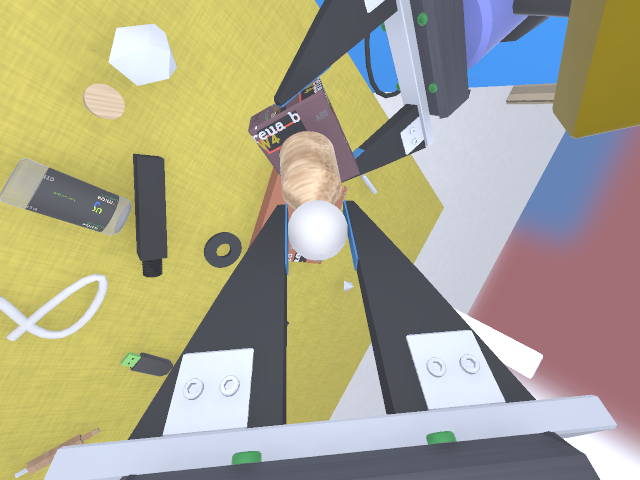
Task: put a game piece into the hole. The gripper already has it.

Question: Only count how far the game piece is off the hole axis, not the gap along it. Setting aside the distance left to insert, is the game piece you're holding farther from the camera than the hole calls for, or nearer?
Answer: Nearer
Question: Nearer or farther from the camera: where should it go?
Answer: farther
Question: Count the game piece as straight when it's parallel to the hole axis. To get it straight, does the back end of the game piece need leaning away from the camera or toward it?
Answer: Toward the camera
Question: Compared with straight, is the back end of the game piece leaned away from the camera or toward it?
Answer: Away from the camera
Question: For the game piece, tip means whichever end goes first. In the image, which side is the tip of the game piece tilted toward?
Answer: Left
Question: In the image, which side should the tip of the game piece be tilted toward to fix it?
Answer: Right
